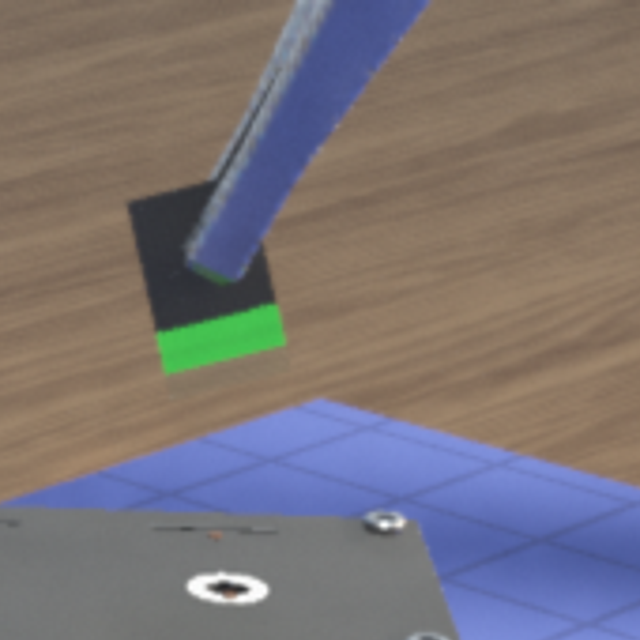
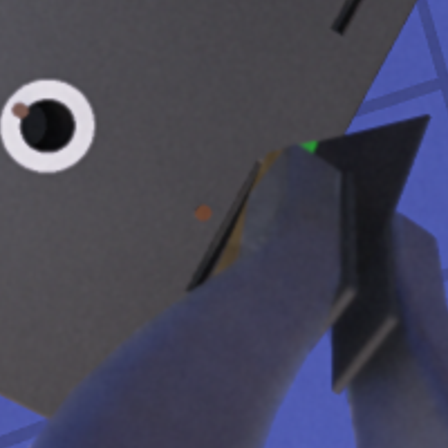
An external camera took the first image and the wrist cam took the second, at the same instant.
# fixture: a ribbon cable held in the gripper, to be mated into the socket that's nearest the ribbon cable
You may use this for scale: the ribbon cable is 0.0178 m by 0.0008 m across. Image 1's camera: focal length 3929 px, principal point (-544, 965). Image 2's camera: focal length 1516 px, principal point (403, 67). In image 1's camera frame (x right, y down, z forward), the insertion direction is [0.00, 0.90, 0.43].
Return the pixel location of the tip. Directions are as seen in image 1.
(231, 385)

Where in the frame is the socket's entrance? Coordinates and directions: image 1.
(214, 528)

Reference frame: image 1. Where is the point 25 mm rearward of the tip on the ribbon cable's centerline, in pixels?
(193, 218)

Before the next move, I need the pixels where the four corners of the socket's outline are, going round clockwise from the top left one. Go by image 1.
(151, 524), (276, 528), (276, 532), (152, 528)

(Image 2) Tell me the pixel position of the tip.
(240, 222)

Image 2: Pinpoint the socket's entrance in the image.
(229, 227)

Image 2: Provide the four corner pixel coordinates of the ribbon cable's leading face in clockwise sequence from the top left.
(266, 152), (272, 156), (212, 295), (206, 292)

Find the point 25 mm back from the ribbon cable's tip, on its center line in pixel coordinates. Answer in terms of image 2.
(371, 198)

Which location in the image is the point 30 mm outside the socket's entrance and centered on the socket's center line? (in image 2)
(293, 247)

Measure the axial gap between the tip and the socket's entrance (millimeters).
23.8 mm

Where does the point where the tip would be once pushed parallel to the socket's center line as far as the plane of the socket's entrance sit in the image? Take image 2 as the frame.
(194, 209)

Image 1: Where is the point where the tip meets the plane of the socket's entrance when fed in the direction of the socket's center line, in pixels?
(217, 539)

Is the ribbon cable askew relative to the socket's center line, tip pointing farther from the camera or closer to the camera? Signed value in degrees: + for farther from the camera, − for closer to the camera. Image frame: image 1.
-9

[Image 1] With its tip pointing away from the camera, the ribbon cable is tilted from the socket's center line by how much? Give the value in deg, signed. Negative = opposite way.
-9

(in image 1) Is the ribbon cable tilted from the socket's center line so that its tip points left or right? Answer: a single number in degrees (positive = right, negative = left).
17

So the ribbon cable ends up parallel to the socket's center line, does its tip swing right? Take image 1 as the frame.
no

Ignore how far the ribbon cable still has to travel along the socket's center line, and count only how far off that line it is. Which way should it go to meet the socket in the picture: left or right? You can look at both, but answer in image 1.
Left

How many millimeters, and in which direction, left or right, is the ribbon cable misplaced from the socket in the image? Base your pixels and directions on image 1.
0.7 mm, right

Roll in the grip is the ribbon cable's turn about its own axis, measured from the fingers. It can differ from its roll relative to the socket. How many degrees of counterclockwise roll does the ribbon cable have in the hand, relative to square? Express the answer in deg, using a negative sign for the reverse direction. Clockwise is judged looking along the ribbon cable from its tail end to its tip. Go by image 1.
7

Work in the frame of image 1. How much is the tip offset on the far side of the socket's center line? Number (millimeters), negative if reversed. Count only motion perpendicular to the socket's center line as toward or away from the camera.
-5.0

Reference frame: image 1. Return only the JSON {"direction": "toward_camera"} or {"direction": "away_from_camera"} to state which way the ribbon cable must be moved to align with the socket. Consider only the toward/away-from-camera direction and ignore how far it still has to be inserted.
{"direction": "away_from_camera"}

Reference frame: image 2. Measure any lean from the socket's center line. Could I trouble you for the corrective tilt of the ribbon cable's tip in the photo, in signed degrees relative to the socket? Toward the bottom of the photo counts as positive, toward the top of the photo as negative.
-9°
